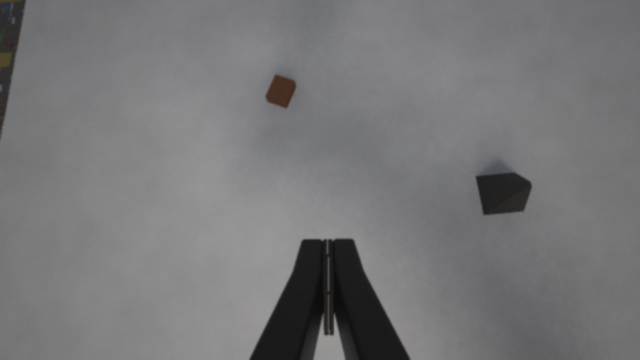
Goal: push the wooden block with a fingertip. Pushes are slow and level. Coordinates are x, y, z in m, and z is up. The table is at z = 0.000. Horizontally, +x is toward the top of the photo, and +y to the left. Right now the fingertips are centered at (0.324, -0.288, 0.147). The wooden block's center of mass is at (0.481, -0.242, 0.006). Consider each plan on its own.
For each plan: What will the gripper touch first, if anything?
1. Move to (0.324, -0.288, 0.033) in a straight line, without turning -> Nothing
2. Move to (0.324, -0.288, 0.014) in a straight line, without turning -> Nothing
